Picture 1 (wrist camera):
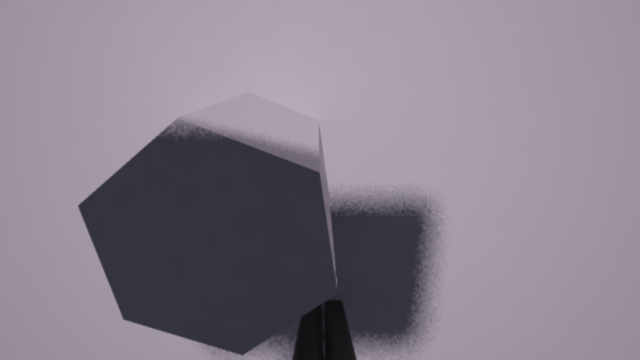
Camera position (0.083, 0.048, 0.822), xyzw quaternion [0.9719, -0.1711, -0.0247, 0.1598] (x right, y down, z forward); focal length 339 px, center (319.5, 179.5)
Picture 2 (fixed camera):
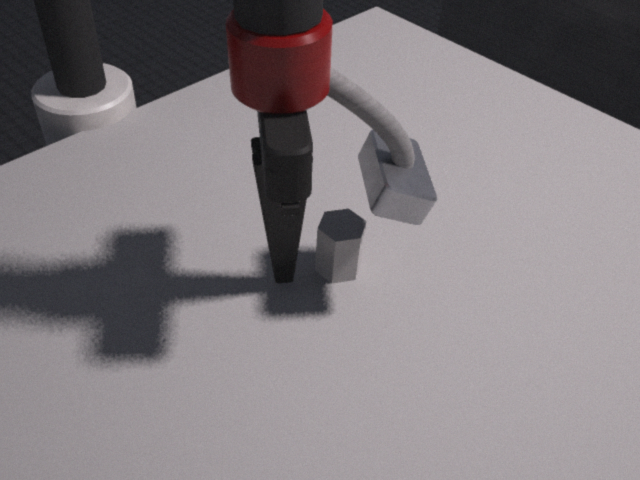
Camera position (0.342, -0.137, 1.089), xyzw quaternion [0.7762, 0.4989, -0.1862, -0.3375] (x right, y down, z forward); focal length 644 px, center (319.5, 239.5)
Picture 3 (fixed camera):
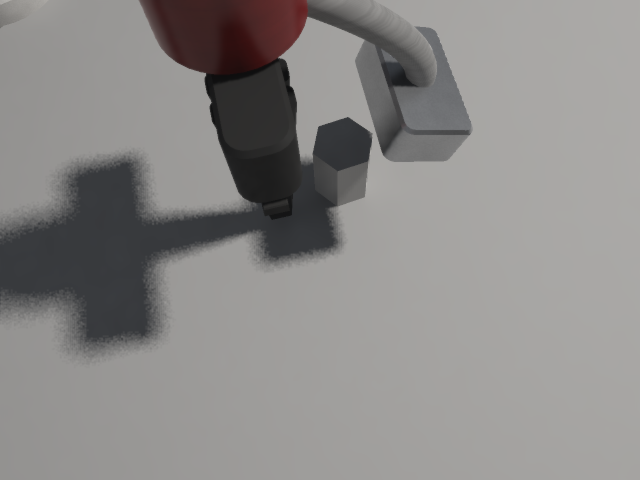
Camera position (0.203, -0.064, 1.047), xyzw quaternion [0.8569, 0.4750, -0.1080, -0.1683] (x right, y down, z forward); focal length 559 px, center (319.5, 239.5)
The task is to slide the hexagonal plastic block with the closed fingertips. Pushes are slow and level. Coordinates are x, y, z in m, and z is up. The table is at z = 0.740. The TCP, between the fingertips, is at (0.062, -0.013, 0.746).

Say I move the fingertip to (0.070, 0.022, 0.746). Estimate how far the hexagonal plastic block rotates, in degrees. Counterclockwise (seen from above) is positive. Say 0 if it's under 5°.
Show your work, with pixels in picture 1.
The push goes from (323, 315) to (304, 192).
In picture 1, it goes mostly up.
The center of mass is at (246, 194). Projected to the push's height, it's at (258, 171).
The push's line passes right of the center of mass.
Pushing up, right of the center of mass, turns it counterclockwise.
Answer: 18

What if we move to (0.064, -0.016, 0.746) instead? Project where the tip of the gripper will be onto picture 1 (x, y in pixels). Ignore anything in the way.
(334, 321)

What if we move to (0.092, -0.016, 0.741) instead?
(425, 278)
